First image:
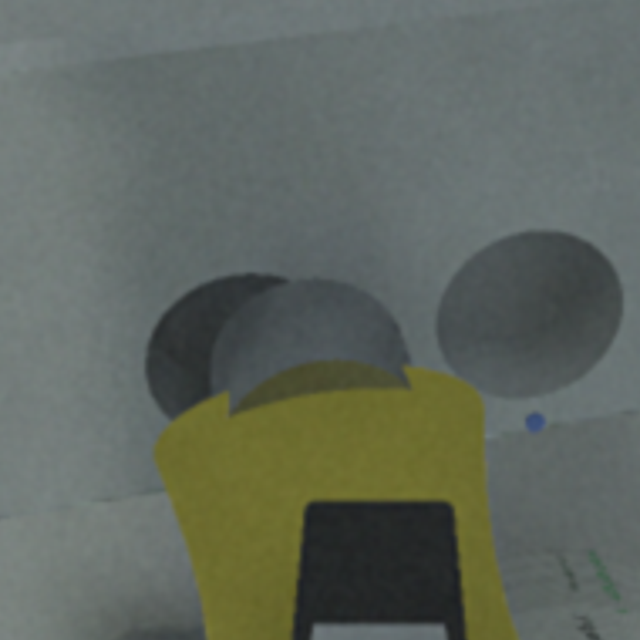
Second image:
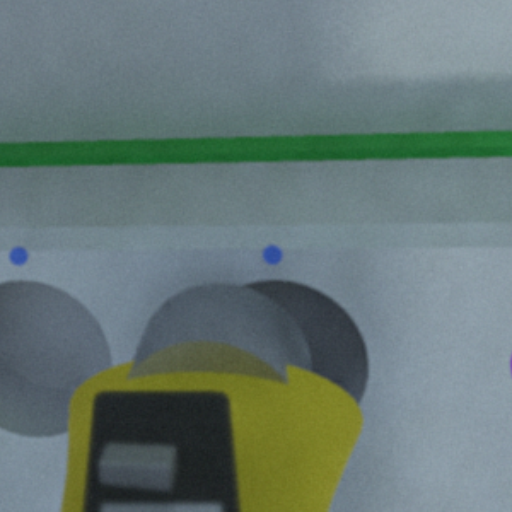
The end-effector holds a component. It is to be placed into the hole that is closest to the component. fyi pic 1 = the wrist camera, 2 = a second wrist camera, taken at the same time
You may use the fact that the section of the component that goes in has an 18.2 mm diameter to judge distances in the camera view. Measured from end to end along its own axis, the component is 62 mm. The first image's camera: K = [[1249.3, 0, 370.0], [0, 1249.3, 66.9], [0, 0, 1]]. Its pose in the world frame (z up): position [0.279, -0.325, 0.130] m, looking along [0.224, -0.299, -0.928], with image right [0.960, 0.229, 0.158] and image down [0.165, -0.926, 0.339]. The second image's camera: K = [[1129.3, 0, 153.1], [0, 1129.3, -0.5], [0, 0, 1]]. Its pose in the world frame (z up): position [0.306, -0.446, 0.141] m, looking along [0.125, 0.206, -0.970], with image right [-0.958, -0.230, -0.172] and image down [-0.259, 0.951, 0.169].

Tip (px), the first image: x=307, y=360
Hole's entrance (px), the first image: x=245, y=361
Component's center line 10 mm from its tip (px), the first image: x=320, y=426
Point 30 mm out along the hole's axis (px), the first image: x=273, y=598
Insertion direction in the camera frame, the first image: [-0.16, -0.34, 0.93]
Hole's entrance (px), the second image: x=279, y=362
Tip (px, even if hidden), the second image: x=225, y=361
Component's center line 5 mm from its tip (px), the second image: x=219, y=384
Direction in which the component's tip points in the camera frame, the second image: [0.17, -0.17, 0.97]
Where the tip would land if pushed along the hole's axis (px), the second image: x=225, y=357
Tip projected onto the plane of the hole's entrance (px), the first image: x=306, y=356
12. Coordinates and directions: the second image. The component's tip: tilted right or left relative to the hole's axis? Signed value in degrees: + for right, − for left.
0.0
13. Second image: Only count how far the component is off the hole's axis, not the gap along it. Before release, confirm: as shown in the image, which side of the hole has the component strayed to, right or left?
Left
